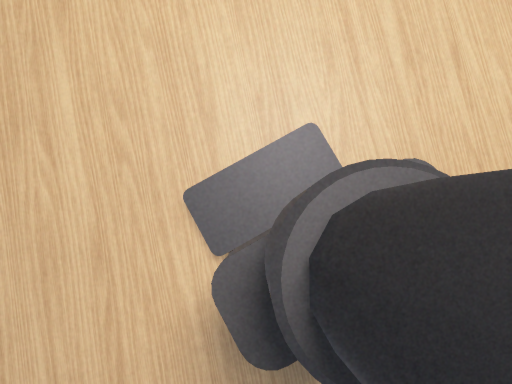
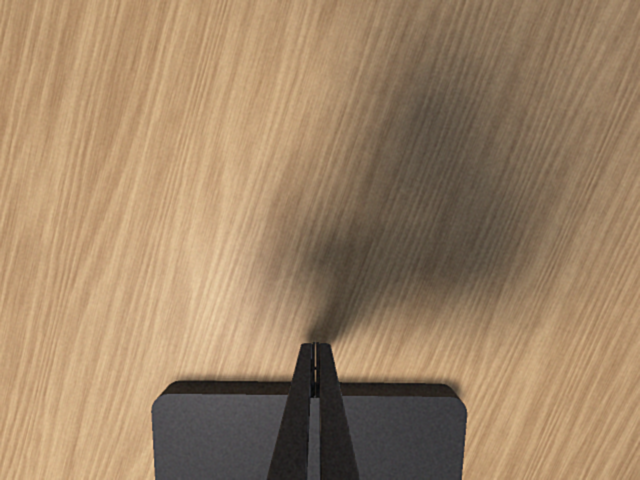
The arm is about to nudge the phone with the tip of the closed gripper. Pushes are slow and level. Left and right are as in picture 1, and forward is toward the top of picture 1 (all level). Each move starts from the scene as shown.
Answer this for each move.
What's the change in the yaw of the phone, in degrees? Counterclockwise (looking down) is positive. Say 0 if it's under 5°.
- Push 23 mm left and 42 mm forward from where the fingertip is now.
0
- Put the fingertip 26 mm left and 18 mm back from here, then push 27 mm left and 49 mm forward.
-18
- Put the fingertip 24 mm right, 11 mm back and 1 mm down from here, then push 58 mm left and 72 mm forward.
0
